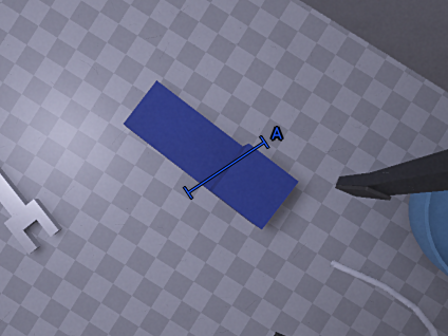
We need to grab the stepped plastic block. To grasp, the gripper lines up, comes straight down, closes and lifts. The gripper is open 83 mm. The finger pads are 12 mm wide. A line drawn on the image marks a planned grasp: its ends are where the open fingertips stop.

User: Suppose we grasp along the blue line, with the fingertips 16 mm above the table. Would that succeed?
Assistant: No.
